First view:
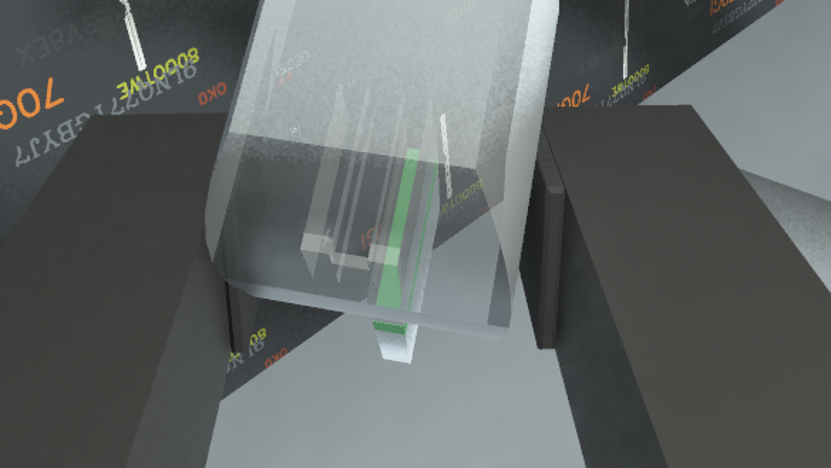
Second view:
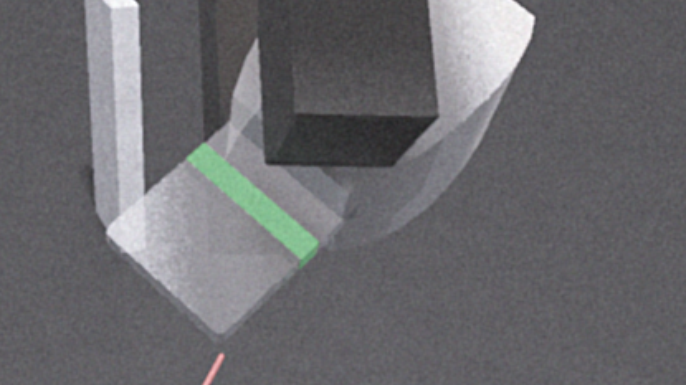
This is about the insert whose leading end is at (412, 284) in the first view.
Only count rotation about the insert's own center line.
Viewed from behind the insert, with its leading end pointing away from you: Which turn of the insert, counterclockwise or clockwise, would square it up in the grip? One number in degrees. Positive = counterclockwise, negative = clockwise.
12
